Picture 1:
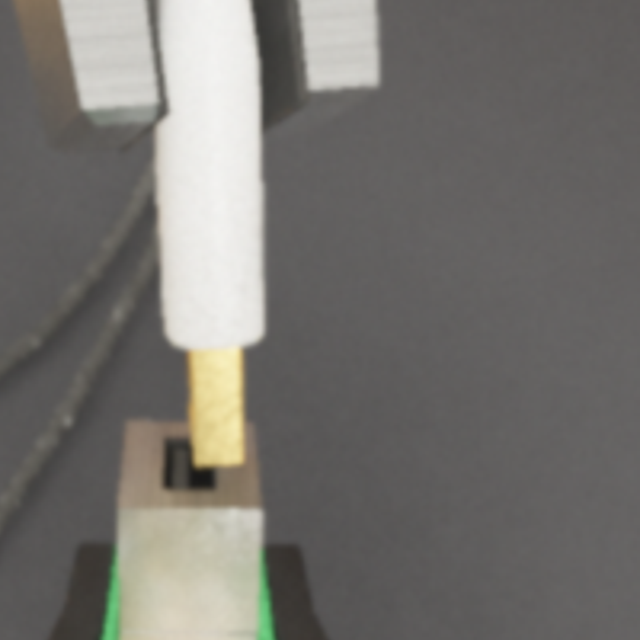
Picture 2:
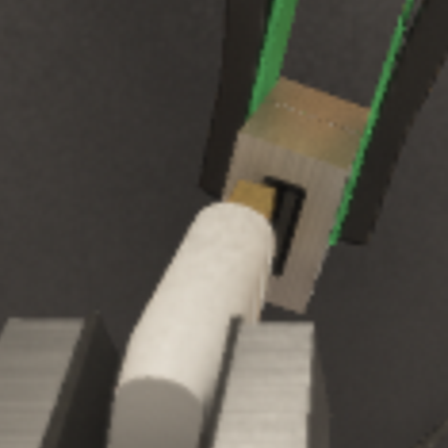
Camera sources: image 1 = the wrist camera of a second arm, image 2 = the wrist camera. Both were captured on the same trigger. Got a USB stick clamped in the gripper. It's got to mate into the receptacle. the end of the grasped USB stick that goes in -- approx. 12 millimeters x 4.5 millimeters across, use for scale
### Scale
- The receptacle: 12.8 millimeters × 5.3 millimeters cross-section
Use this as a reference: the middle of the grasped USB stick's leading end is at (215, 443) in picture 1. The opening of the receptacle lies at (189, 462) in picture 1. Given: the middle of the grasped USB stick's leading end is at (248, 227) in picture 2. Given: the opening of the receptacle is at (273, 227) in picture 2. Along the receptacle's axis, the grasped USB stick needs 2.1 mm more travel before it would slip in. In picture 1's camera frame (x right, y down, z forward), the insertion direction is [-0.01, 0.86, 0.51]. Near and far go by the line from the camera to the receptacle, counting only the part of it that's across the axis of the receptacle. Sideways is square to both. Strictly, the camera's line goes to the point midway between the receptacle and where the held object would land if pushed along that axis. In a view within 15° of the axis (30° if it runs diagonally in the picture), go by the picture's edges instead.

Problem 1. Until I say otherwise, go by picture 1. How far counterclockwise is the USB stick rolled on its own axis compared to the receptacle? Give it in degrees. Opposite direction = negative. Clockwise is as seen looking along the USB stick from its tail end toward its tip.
3

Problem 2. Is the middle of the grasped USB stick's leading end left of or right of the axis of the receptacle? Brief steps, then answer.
Tip at (215, 443), receptacle at (189, 462)
Gap along the axis ≈ 2.1 mm
Pushed straight in, it lands at (215, 463)
Its miss has a component of 25.6 px right
Scale that way ≈ 10.27 px/mm
Offset = 25.6 / 10.27 = 2.5 mm
So: right

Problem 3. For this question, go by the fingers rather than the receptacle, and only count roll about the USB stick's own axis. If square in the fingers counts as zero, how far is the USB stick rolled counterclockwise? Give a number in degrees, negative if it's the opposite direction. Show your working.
Across its tip, its midline runs from (192, 444) to (239, 442)
Square in the fingers, that would run from (193, 446) to (237, 439)
So it's rolled about 16° clockwise
So: -16

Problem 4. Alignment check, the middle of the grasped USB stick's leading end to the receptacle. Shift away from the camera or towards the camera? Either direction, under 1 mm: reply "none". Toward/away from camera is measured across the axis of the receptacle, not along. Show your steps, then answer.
Picture 1: tip at (215, 443), receptacle at (189, 462)
Picture 2: tip at (248, 227), receptacle at (273, 227)
Let g be the gap along the axis, d the offset away from picture 1's camera, and s the offset to the right in picture 1
s ≈ 2.5 mm
In picture 1 it looks 1.9 mm out along the axis: 0.91 g + 0.41 d = 1.9
In picture 2 it looks 1.3 mm out along the axis: 0.46 g + 0.88 d + 0.15 s = 1.3
Solving: g = 2.1 mm, d = -0.1 mm
So: none

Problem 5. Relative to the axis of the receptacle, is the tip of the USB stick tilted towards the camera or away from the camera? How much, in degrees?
towards, 3 deg

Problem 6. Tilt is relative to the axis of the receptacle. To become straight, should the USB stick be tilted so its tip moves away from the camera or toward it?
It should be tilted so its tip moves away from the camera.

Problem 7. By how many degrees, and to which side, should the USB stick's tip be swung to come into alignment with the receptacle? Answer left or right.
3 degrees, left

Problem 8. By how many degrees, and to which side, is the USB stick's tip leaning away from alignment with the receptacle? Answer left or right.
3 degrees, right
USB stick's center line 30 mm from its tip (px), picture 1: (204, 115)
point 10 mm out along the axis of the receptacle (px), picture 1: (190, 364)
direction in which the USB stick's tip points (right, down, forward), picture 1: [0.04, 0.88, 0.48]
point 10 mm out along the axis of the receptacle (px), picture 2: (254, 263)
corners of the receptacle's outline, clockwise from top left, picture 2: (264, 173), (308, 188), (281, 278), (239, 264)
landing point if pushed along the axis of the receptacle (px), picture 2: (252, 220)

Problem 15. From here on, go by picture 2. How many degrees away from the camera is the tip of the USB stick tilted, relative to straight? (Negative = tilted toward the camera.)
-2°

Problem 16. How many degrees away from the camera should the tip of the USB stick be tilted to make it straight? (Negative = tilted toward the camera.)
2°

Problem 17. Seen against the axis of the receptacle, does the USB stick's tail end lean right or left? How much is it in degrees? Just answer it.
right, 3 deg

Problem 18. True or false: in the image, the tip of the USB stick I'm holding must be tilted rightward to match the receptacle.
True
